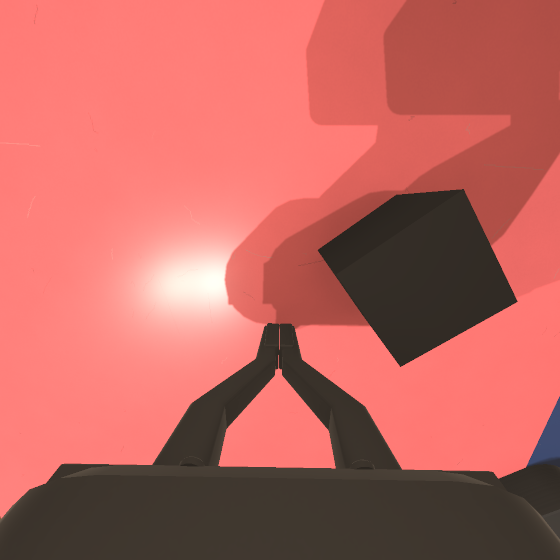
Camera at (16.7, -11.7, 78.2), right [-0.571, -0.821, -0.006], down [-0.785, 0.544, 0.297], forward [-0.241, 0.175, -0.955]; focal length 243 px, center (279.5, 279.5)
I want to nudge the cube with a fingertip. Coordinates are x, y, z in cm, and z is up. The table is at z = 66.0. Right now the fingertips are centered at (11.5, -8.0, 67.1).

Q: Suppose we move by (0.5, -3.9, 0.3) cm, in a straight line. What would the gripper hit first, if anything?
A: The cube

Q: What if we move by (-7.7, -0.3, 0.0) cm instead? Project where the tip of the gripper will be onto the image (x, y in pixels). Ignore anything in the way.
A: (358, 427)
